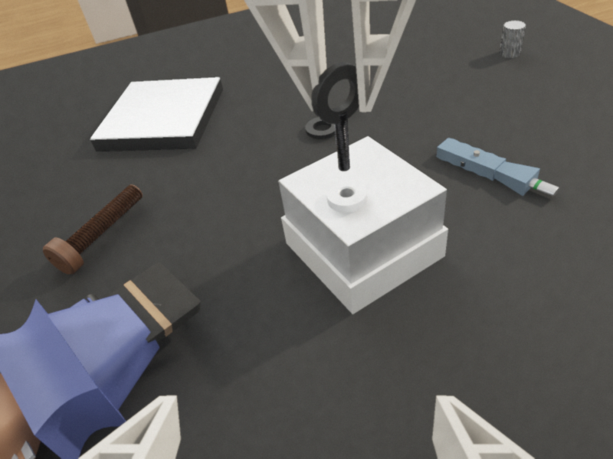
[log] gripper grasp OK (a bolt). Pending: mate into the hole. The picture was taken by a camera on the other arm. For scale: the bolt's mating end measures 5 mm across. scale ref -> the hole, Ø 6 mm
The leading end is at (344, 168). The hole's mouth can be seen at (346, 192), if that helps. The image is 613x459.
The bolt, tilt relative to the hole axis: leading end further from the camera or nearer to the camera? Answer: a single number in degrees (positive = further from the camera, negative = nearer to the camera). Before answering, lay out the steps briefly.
If it were straight, the bolt would be seen about 52° from end-on
It's seen about 52° from end-on
Its tail end leans 52 - 52 = 0°
Answer: 0

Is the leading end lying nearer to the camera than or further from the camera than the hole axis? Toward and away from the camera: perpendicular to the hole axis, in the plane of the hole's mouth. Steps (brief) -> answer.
Leading end at (344, 168), hole at (346, 192)
Gap along the axis ≈ 11.2 mm
Pushed straight in, it lands at (346, 189)
Its miss has a component of 2.1 px further from the camera
Scale that way ≈ 1.58 px/mm
Offset = 2.1 / 1.58 = 1.3 mm
Answer: further

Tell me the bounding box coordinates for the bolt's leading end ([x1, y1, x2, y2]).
[338, 164, 350, 172]

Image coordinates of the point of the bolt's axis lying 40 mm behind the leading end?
(337, 73)

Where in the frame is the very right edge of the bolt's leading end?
(350, 167)

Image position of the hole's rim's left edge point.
(339, 192)

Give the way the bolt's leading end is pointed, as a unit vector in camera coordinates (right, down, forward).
[0.11, 0.71, 0.70]

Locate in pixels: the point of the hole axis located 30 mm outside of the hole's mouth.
(341, 129)
